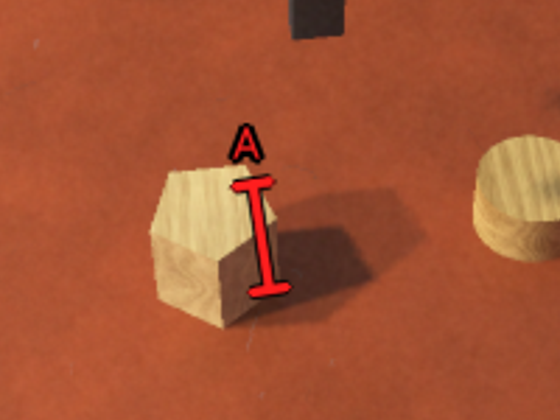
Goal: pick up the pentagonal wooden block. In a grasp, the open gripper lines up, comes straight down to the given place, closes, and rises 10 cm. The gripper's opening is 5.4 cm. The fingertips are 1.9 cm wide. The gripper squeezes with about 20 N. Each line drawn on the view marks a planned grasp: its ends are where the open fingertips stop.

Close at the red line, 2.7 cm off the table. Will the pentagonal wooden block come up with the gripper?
Yes.
